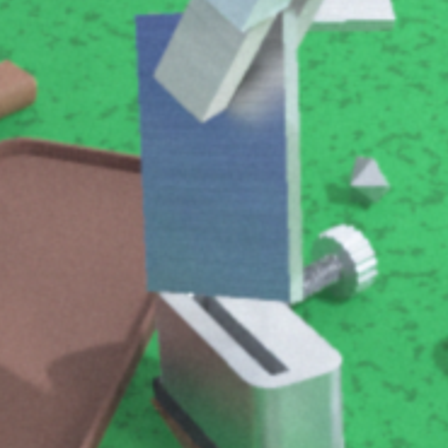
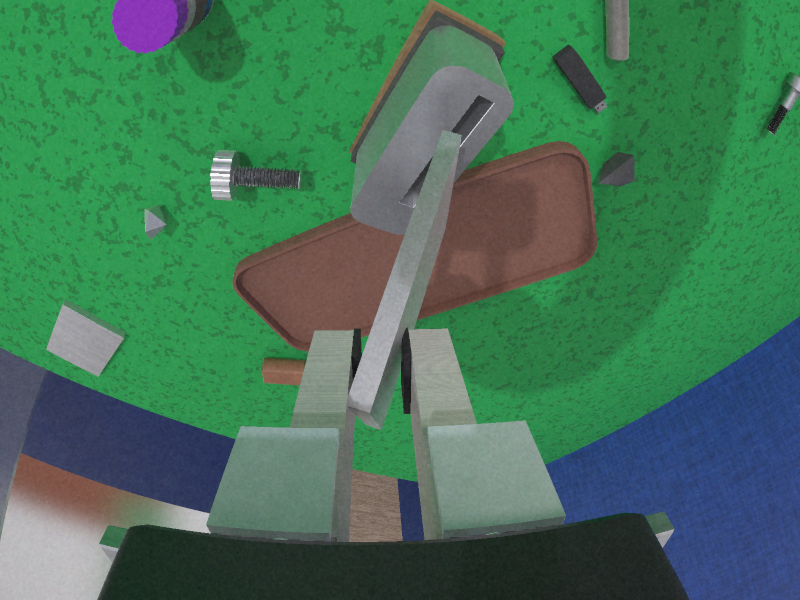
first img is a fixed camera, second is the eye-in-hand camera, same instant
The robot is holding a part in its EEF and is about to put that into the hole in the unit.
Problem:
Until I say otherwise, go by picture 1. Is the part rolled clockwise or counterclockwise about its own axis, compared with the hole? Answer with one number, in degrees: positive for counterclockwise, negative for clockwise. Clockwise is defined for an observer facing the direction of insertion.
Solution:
25.1
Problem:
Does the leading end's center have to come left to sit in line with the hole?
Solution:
no
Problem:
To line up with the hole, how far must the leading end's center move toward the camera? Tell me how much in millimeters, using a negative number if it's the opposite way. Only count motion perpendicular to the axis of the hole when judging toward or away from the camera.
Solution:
3.0
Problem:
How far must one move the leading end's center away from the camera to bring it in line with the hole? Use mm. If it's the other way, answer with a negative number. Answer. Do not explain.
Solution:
-3.0
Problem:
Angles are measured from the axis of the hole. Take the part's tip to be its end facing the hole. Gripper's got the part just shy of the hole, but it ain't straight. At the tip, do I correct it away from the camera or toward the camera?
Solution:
Away
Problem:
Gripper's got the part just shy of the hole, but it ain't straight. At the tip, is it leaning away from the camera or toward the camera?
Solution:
Toward
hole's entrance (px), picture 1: (237, 331)
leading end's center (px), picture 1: (222, 295)
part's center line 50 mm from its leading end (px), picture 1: (217, 151)
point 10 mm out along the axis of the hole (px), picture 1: (236, 307)
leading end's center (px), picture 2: (444, 186)
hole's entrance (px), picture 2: (442, 156)
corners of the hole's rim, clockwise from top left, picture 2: (478, 95), (493, 103), (413, 207), (399, 202)
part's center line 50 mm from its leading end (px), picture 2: (408, 294)
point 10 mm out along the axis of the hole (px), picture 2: (444, 171)
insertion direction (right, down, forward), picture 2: [-0.01, -0.84, 0.54]
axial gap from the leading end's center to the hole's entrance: 13.1 mm
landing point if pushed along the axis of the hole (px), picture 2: (442, 166)
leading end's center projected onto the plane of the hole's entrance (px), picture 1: (224, 328)
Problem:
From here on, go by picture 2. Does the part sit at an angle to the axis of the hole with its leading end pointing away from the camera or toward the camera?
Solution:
toward
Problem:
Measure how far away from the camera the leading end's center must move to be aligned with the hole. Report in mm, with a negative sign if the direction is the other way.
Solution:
-5.3
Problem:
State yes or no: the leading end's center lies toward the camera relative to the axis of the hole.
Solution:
no
